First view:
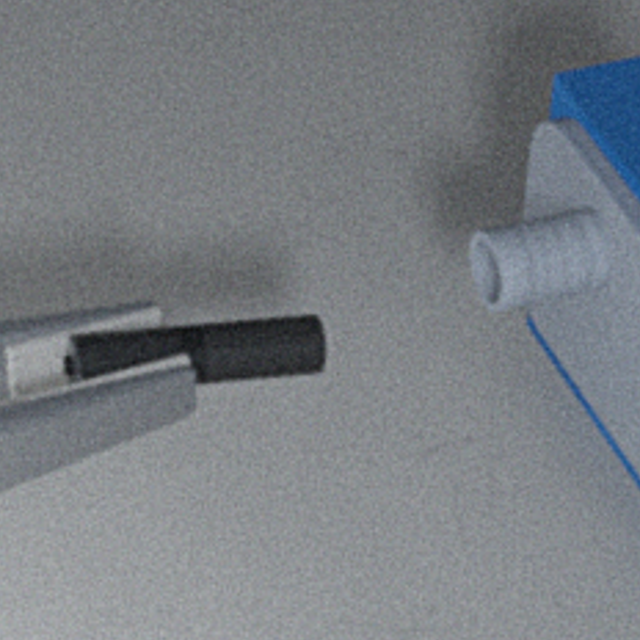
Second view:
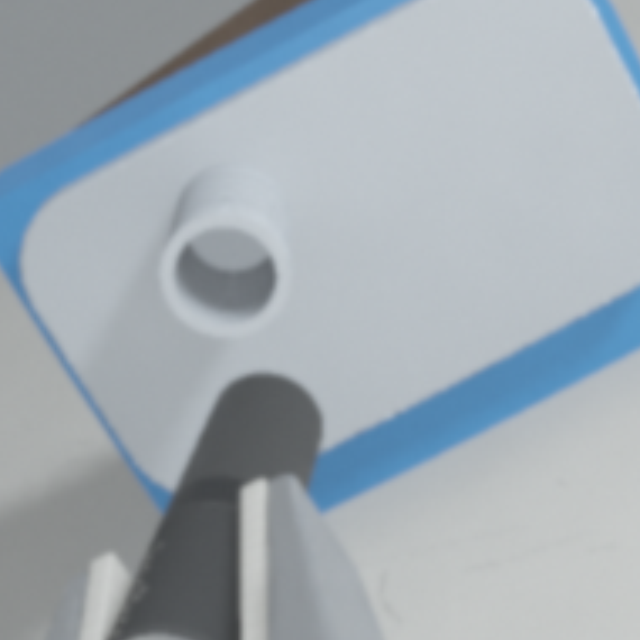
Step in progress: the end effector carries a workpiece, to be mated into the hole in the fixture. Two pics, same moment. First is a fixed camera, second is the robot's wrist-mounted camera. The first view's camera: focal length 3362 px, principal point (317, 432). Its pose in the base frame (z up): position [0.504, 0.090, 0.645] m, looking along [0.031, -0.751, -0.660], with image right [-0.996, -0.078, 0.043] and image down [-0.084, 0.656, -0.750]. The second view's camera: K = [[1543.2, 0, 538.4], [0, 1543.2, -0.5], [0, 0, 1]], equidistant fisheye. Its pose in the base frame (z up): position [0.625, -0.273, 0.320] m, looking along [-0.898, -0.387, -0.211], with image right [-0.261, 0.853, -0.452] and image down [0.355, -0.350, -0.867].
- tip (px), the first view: (318, 343)
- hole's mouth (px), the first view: (486, 271)
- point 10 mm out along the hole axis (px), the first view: (435, 283)
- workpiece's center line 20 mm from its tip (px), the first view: (208, 353)
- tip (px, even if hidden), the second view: (268, 422)
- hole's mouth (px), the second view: (225, 276)
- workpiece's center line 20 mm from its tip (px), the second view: (230, 525)
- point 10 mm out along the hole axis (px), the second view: (221, 307)
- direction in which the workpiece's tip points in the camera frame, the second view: [-0.01, -0.16, 0.99]
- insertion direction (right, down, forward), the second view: [-0.15, -0.16, 0.98]
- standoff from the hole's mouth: 33.3 mm
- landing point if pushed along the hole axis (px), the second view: (273, 297)
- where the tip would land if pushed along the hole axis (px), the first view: (492, 304)
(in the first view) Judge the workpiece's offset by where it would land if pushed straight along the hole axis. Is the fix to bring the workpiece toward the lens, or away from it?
Toward the lens, 0.7 mm.
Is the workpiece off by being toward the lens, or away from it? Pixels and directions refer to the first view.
Away from the lens, 0.7 mm.
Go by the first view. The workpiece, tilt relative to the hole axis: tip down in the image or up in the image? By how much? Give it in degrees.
7° down
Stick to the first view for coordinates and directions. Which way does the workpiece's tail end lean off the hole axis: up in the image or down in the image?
up
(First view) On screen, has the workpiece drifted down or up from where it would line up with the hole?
Down
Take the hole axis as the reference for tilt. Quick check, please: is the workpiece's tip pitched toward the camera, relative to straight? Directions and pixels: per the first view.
Yes
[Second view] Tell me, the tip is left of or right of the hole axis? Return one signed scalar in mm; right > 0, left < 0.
+5.6
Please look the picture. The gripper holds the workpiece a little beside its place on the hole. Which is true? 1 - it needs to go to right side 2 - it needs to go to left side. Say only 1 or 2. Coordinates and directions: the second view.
2
